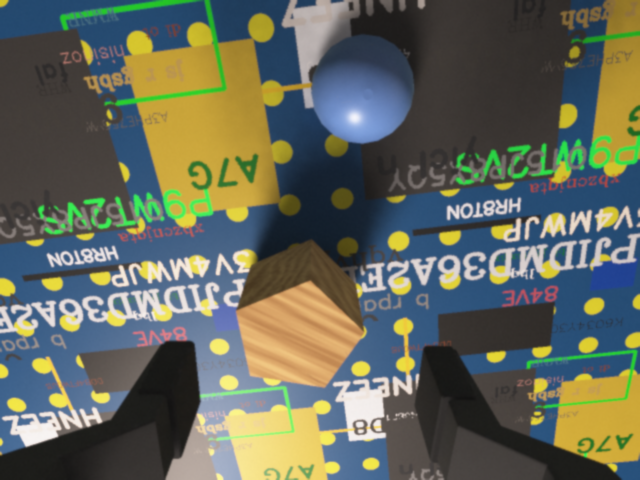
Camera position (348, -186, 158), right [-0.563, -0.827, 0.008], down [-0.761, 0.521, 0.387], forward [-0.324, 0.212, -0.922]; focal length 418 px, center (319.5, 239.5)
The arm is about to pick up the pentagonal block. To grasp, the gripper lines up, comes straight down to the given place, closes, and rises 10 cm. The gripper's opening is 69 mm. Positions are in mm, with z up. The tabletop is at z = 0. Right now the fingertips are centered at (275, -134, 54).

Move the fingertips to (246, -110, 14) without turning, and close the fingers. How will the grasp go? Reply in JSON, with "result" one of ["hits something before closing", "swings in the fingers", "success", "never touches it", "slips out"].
{"result": "never touches it"}
